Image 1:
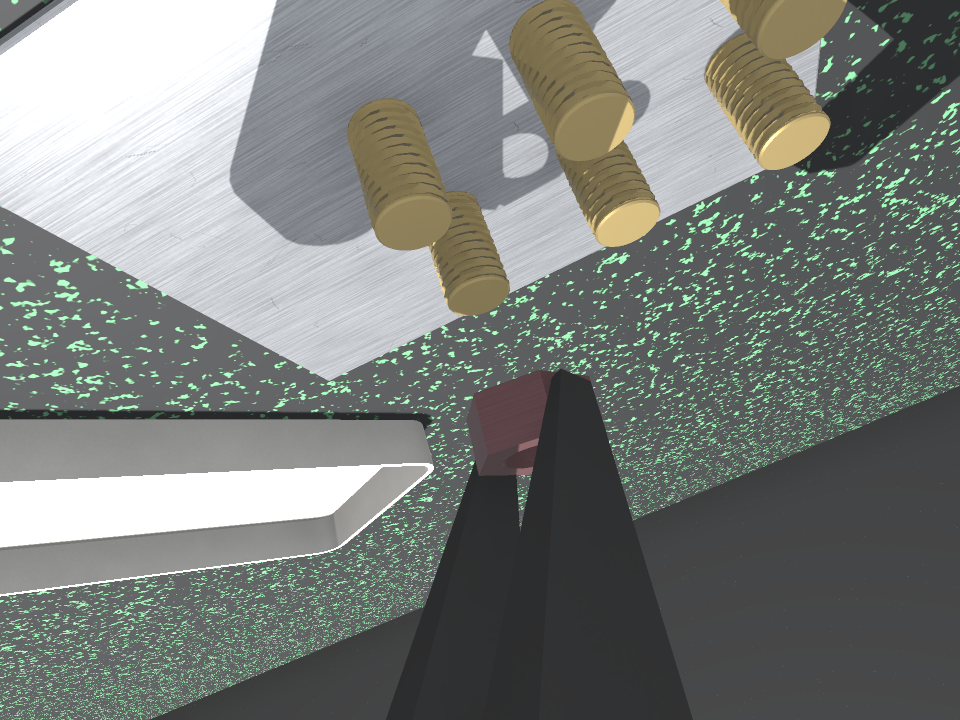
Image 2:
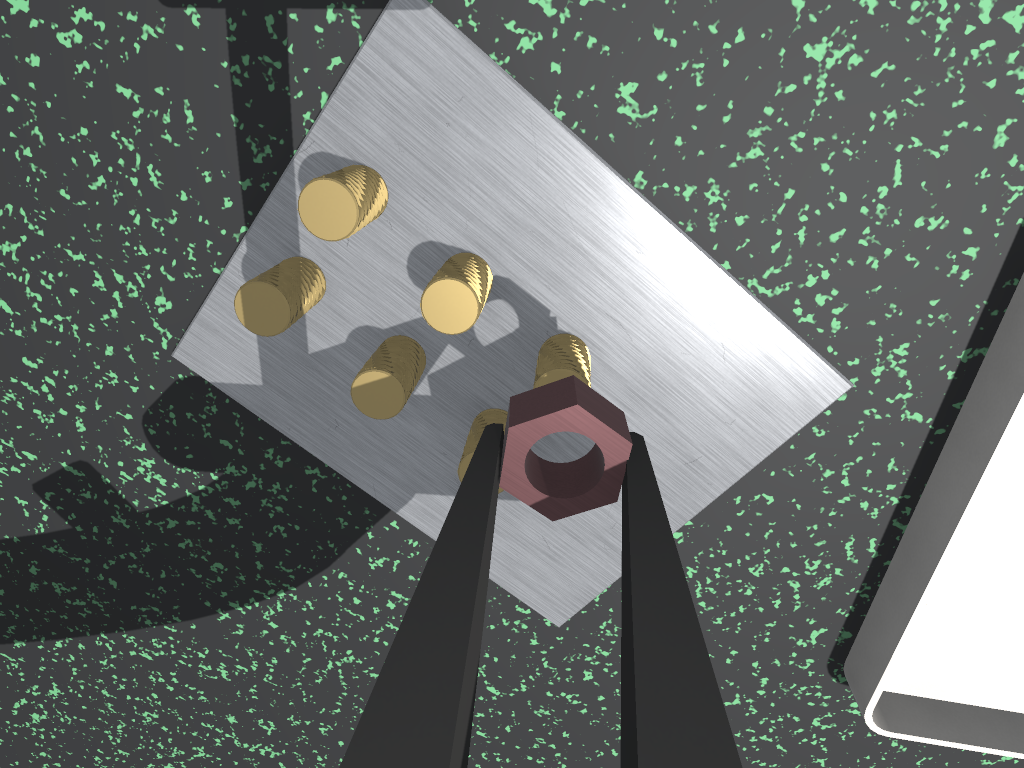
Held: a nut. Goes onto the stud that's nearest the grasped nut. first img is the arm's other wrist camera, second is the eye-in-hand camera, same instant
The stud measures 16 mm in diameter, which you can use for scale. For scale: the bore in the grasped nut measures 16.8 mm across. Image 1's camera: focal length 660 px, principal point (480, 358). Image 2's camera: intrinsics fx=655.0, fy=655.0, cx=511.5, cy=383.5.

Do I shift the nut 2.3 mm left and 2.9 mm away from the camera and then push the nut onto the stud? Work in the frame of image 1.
No. That move goes the wrong way. Tilt the nut's back end 4.6 deg right and 2.2 deg towards the camera, pivoting on its leading end. Move the nut 2.3 mm left and 2.9 mm towards the camera. Then slide it straight on.
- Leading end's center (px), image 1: (525, 397)
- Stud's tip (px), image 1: (479, 298)
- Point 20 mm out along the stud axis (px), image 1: (505, 370)
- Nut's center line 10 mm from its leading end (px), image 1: (537, 439)
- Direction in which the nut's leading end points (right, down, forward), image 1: [-0.22, -0.89, 0.41]
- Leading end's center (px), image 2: (561, 432)
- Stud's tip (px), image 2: (561, 395)
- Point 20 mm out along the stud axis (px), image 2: (558, 432)
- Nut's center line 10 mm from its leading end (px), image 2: (563, 456)
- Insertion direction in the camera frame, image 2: [0.10, -0.42, 0.90]
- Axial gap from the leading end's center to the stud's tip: 26.5 mm
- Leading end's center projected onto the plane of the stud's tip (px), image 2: (564, 383)
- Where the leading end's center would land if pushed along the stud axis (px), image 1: (491, 300)

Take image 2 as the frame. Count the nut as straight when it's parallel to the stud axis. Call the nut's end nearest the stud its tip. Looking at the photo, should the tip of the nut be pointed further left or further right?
It should be pointed further right.

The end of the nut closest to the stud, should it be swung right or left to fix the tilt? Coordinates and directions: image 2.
It should be swung right.

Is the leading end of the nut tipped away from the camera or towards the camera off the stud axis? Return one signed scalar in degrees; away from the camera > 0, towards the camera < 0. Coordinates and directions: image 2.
-2.0

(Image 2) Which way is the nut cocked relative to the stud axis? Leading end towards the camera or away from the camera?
Towards

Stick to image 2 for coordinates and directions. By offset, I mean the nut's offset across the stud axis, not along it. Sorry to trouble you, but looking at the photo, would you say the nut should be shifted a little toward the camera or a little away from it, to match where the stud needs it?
away

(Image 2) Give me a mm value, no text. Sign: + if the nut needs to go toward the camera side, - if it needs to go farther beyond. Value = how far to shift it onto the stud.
-3.6
